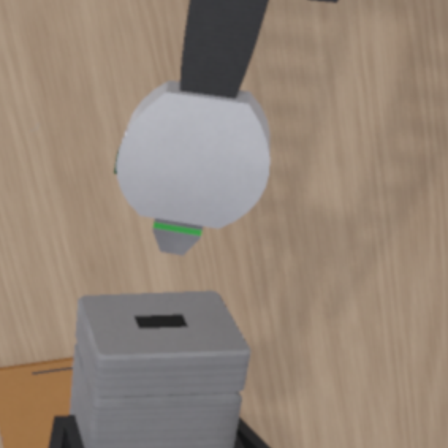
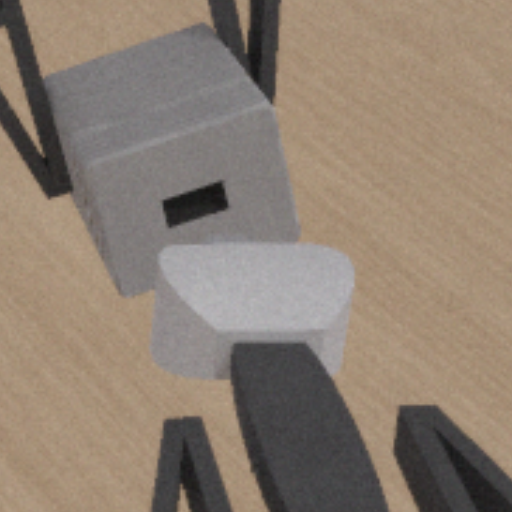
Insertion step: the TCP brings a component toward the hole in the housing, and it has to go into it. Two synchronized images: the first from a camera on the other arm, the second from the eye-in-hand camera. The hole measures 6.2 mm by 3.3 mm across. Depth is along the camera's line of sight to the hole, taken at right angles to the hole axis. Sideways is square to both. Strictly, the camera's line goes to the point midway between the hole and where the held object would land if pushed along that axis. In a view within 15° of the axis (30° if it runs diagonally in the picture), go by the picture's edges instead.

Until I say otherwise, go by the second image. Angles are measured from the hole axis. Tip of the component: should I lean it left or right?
Left.
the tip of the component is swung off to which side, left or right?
right
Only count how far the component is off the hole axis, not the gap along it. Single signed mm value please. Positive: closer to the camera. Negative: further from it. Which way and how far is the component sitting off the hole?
1.3
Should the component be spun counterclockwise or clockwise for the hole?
Counterclockwise
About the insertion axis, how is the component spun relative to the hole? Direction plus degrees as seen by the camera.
CW 18°
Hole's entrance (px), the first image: (160, 321)
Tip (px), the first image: (172, 251)
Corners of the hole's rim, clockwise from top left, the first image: (133, 316), (182, 314), (188, 327), (139, 328)
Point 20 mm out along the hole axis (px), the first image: (179, 173)
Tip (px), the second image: (223, 241)
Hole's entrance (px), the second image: (195, 204)
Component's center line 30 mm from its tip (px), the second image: (295, 425)
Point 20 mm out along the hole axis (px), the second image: (255, 302)
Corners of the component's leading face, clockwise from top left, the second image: (209, 235), (239, 235), (237, 247), (207, 247)
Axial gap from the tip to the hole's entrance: 10.5 mm
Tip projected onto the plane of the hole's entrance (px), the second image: (193, 192)
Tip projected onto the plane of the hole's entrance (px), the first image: (162, 326)
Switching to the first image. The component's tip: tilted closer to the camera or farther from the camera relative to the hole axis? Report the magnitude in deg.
Closer, 2 degrees
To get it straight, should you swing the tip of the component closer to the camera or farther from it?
farther
